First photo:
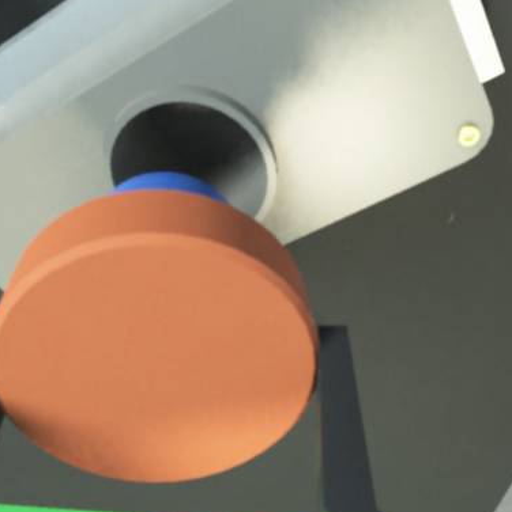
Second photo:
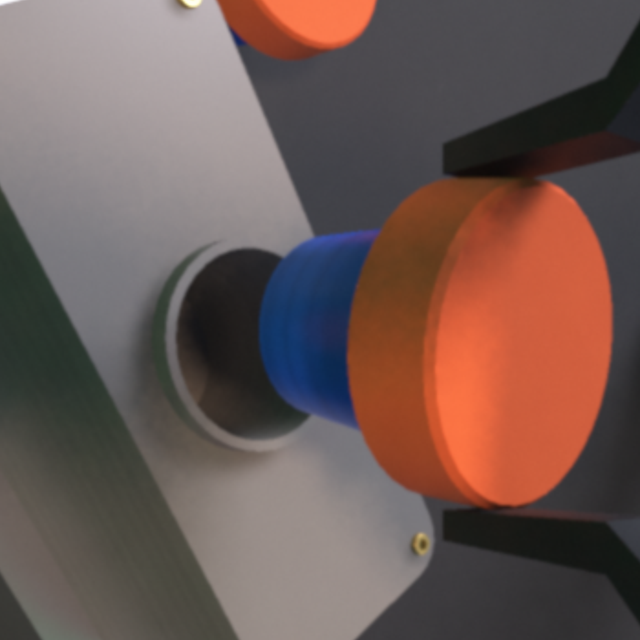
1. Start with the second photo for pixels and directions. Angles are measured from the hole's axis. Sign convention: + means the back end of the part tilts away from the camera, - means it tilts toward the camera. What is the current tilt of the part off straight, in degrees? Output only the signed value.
+4

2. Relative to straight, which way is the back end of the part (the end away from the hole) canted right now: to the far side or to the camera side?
Far side

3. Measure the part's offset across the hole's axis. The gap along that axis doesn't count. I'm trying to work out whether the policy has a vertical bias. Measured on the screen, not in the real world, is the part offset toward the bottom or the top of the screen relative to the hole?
Top

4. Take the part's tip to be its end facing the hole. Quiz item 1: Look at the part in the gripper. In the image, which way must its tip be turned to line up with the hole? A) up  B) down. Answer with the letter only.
B

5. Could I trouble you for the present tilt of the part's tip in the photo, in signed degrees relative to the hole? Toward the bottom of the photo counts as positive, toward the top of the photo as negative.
-9°

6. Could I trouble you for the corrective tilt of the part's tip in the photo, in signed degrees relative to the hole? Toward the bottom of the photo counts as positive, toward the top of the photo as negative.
+9°

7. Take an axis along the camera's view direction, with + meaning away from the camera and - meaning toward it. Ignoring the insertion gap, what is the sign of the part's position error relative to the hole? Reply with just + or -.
-

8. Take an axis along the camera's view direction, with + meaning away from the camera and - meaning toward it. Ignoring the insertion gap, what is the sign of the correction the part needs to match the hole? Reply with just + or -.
+

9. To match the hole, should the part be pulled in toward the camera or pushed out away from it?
Pushed out
